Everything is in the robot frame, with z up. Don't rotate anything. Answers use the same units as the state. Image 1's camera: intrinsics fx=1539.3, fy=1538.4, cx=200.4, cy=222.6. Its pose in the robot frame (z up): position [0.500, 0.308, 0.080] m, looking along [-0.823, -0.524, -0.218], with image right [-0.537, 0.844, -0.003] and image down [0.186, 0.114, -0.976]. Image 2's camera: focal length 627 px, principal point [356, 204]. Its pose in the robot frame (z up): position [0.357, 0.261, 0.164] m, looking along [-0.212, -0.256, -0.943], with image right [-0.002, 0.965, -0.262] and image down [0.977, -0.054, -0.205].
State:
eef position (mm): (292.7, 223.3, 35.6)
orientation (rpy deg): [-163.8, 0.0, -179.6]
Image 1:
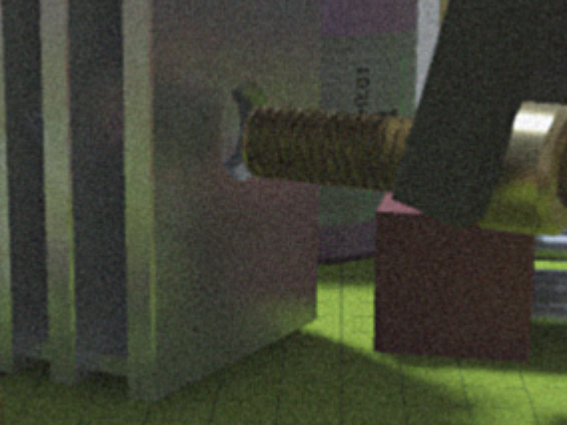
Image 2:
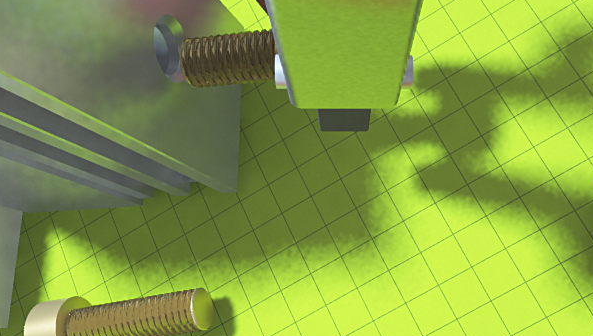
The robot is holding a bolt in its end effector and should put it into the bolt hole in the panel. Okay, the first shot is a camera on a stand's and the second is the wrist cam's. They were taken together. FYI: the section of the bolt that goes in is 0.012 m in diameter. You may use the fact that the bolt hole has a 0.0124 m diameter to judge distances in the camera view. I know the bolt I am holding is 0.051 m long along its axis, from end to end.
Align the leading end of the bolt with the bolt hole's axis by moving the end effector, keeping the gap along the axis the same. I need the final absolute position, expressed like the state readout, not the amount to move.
(288.5, 223.3, 36.2)

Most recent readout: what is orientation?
[-163.8, 0.0, -179.6]
